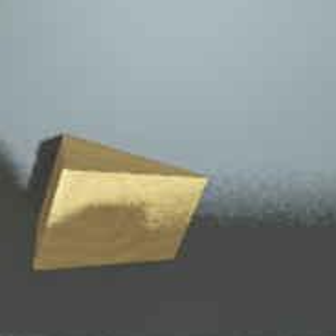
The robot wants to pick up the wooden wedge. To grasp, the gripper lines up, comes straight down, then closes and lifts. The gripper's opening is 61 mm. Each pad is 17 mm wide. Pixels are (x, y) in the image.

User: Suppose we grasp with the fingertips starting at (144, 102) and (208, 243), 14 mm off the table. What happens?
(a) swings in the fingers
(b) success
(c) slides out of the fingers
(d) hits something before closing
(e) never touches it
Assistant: c
